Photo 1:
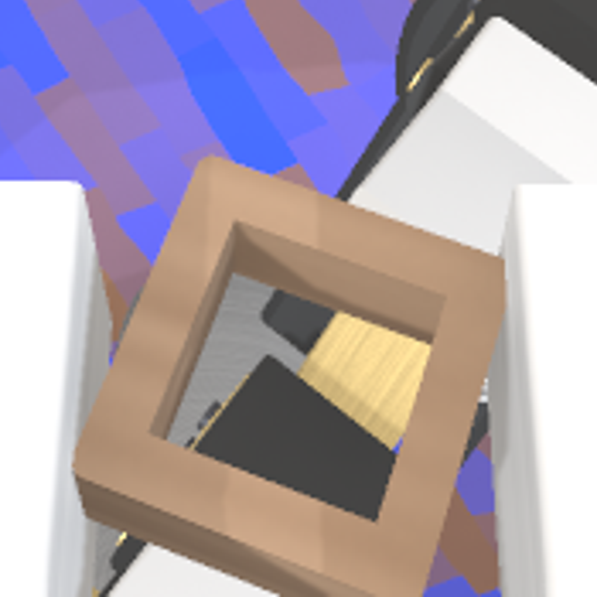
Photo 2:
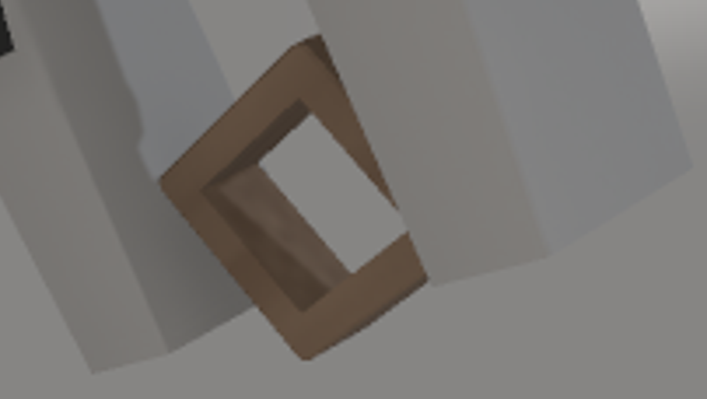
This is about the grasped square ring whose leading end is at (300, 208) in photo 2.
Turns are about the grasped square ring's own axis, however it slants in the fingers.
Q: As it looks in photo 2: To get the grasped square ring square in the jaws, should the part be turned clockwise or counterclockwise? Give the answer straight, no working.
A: clockwise
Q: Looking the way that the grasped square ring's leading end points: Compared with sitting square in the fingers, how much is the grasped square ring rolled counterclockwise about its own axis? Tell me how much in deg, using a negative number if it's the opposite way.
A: -20
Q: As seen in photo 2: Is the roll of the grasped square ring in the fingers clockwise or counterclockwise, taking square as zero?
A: counterclockwise
